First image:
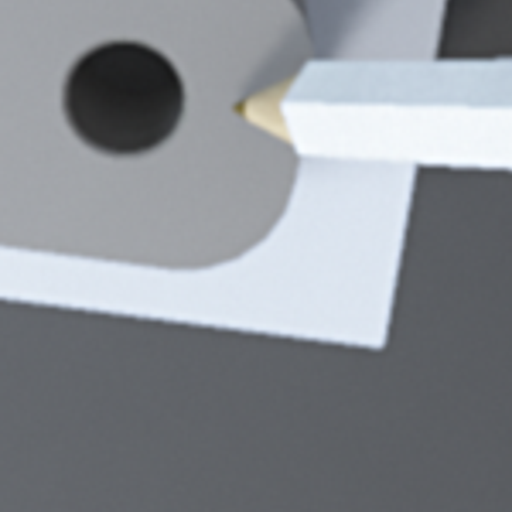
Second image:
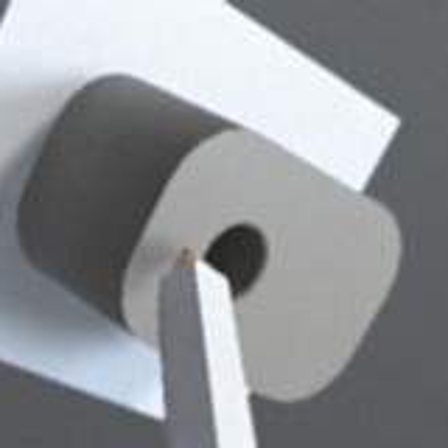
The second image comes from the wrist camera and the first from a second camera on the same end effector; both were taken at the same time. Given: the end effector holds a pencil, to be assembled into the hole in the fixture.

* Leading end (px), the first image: (236, 107)
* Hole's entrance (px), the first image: (125, 98)
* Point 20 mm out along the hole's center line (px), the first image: (113, 144)
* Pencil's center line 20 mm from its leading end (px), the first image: (347, 110)
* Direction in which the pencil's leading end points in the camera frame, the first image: [-0.66, -0.05, 0.75]
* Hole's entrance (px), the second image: (233, 264)
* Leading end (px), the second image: (186, 250)
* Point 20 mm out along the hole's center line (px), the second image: (320, 315)
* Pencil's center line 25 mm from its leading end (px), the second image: (194, 322)
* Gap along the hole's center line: 1 mm
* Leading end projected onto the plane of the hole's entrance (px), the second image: (180, 247)
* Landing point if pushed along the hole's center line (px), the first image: (236, 104)
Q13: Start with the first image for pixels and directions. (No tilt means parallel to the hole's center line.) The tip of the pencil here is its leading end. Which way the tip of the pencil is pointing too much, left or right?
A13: It points too much to the left.
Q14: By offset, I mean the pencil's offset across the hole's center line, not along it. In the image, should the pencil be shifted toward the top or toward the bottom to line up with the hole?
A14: Toward the top
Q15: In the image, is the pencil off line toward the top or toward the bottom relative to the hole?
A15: Toward the bottom
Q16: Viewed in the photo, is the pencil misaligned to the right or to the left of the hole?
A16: Right
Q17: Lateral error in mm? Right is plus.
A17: 11 mm
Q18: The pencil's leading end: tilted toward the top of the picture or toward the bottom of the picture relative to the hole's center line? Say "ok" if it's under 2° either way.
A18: Down
